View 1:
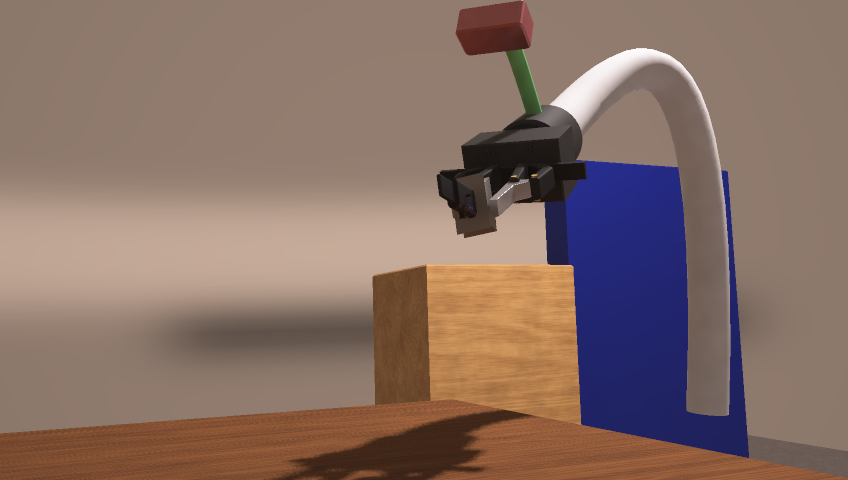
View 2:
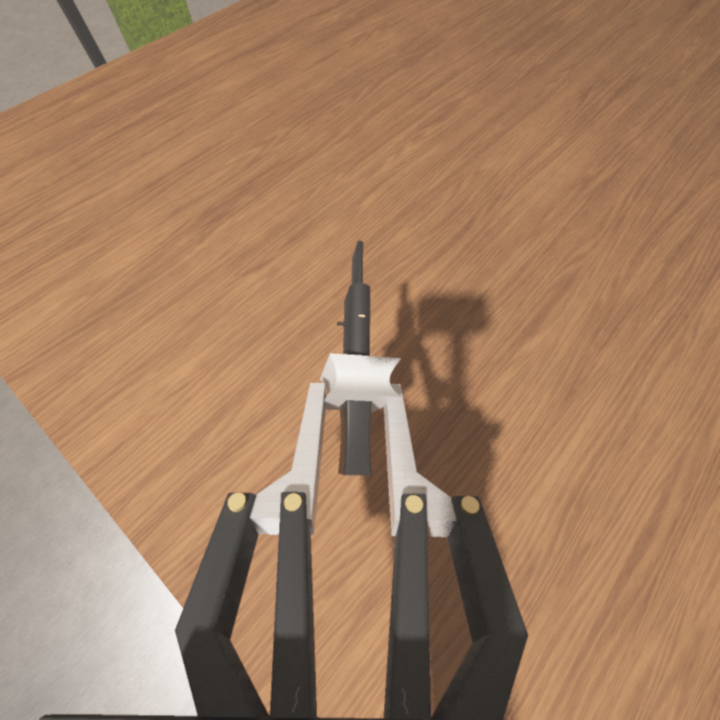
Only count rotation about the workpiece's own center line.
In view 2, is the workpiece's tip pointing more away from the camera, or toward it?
Away

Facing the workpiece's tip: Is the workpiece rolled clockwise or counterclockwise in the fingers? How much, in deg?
Counterclockwise, 10.5°

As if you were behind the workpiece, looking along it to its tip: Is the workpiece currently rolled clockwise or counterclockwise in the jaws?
Clockwise
